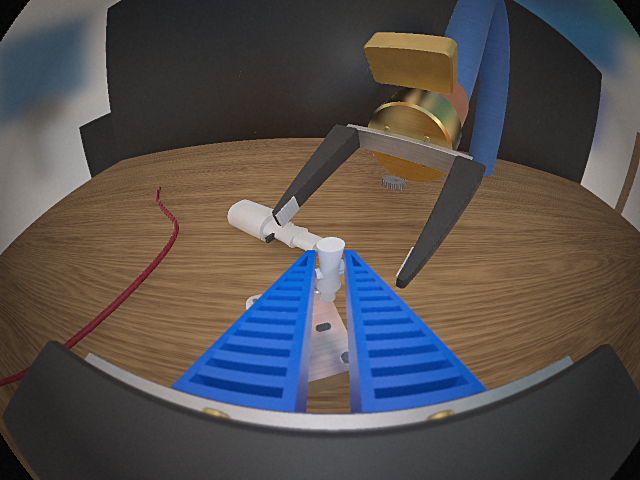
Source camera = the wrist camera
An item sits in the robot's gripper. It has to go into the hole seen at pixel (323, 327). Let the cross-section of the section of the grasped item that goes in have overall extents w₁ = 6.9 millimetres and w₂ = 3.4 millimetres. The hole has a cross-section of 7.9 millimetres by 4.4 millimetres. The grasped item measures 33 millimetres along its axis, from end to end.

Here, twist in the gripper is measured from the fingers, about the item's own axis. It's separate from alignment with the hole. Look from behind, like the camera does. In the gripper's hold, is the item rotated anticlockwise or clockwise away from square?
It's rotated anticlockwise by 19.4 degrees.

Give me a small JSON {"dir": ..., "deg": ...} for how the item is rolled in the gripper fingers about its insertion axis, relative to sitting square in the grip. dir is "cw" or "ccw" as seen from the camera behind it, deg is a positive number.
{"dir": "ccw", "deg": 19.4}

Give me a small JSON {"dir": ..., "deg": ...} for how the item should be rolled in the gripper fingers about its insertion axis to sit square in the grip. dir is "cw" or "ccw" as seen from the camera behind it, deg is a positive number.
{"dir": "cw", "deg": 19.4}

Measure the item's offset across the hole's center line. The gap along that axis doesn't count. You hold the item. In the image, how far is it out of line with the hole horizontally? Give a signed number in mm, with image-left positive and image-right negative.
-1.6 mm

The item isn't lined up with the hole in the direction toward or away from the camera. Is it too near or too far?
Too far

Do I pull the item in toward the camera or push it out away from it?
Pull it in toward the camera, 7.5 mm.
